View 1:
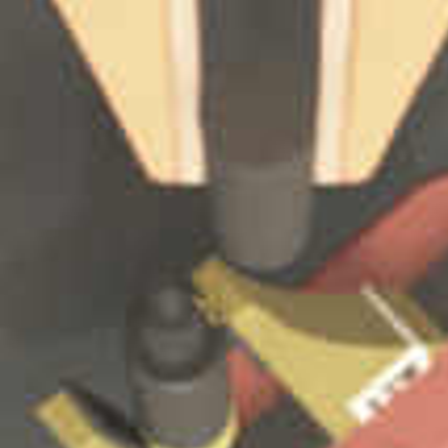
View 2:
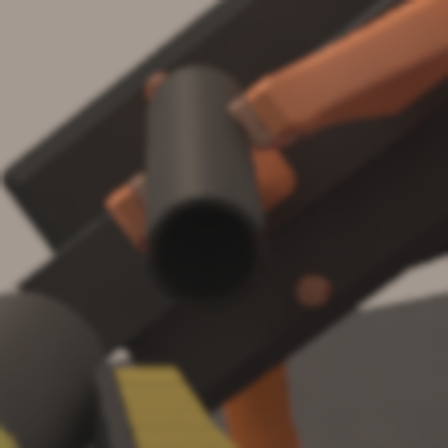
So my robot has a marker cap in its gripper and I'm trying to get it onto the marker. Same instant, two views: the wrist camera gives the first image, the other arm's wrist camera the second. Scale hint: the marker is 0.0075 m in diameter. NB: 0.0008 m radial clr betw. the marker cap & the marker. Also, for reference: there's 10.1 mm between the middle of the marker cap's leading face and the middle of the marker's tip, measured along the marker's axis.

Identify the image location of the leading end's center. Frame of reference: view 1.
(262, 224)

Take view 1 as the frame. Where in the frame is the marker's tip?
(166, 283)

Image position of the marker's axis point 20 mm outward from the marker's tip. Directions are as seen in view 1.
(157, 217)

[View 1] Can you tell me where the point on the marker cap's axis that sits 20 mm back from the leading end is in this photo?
(260, 181)

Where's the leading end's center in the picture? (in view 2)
(205, 253)

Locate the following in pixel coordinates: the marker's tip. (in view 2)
(64, 322)

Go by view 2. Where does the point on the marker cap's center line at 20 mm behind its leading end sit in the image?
(202, 186)

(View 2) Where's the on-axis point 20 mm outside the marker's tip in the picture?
(100, 275)

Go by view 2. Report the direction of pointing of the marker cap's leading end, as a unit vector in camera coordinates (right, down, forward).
[-0.10, 0.27, -0.96]

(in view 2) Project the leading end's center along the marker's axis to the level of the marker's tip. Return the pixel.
(193, 276)

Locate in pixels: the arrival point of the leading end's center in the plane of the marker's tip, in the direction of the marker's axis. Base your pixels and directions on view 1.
(262, 257)

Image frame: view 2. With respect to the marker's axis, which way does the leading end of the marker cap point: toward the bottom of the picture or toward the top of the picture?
down

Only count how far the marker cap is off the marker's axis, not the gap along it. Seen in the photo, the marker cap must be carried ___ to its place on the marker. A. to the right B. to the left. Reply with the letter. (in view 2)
B

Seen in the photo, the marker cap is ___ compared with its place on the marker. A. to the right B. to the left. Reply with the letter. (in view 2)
A

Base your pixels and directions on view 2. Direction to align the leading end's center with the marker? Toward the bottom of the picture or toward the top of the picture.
down

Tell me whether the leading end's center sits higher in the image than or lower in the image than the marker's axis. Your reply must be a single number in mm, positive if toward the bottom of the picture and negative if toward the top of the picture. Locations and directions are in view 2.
-5

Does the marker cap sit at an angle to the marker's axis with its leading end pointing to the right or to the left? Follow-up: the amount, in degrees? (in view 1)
1.3 degrees right
